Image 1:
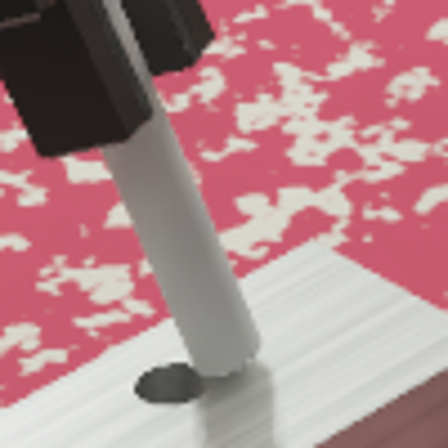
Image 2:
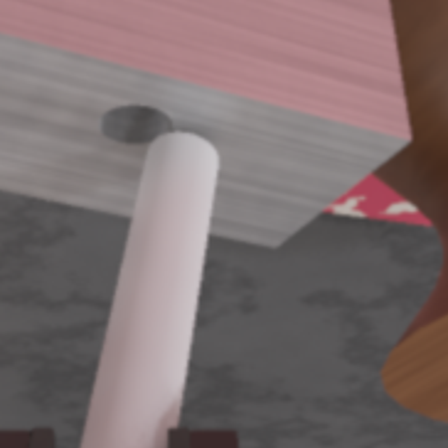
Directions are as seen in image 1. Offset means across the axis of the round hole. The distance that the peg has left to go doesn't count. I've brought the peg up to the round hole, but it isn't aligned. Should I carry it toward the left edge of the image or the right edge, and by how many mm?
The left edge, 6.1 mm

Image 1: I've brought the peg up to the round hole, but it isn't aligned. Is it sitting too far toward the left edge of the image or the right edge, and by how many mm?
The right edge, 6.1 mm

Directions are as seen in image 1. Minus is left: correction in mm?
-6.1 mm

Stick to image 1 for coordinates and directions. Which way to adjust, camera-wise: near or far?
Near.

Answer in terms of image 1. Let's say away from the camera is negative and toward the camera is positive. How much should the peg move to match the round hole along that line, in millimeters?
+2.7 mm

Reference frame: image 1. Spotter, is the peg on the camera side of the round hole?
No

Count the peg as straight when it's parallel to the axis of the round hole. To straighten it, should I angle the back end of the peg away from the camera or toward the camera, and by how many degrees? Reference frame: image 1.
Away from the camera, 2 degrees

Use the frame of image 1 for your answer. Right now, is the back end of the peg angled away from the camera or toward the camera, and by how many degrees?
Toward the camera, 2 degrees

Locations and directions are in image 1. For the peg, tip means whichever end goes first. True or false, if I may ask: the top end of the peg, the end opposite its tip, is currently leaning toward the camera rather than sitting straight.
True

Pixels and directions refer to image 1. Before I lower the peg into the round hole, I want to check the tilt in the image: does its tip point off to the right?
Yes

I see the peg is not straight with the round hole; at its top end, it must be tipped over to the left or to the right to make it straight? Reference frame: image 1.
It must be tipped to the right.
